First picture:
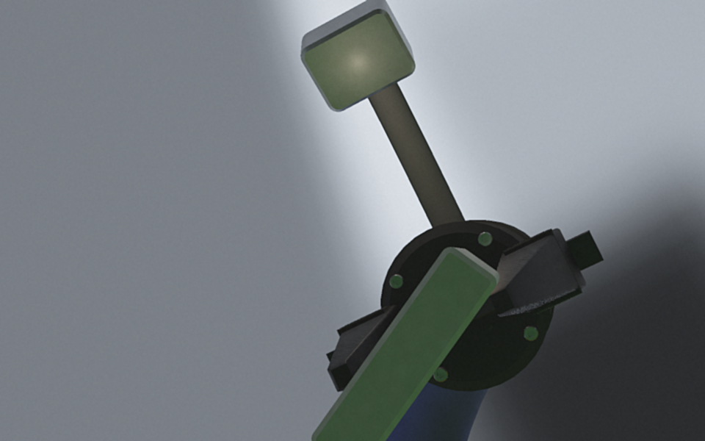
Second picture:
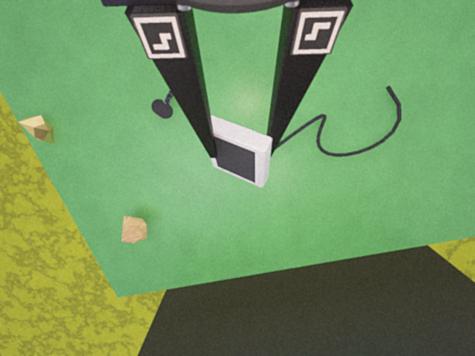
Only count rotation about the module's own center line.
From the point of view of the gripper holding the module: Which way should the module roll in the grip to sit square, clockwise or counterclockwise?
Counterclockwise
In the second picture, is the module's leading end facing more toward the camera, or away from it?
Away
